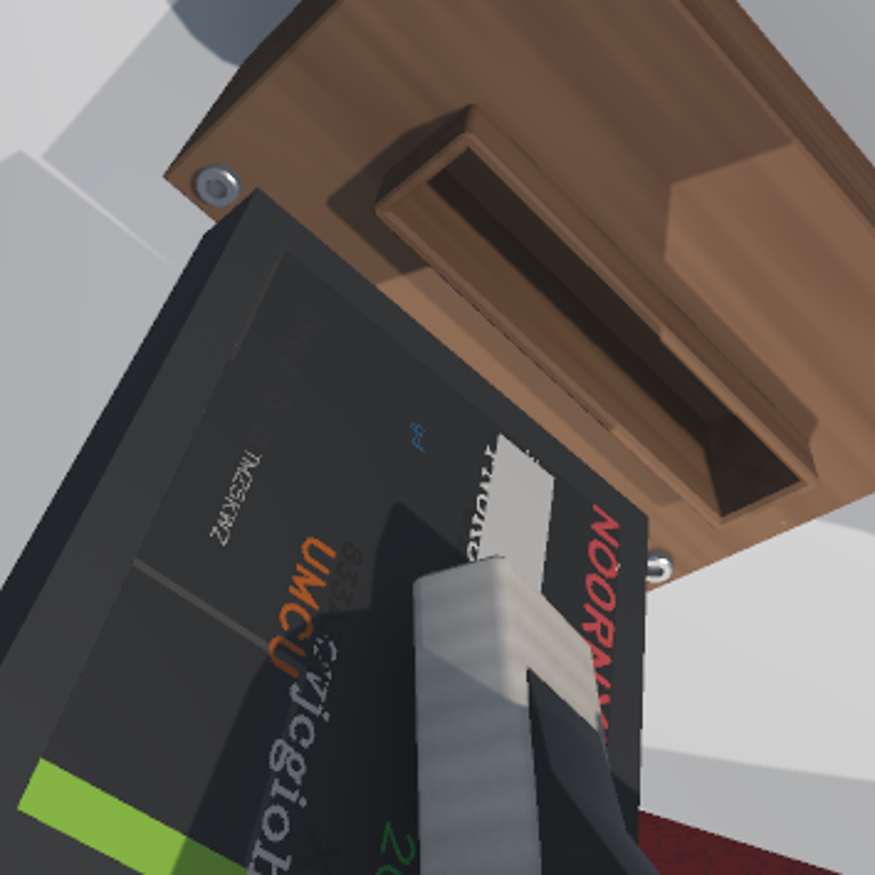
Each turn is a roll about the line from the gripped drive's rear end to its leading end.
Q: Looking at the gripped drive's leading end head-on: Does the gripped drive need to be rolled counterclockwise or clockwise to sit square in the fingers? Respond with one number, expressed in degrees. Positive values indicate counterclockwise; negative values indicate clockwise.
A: 17.3
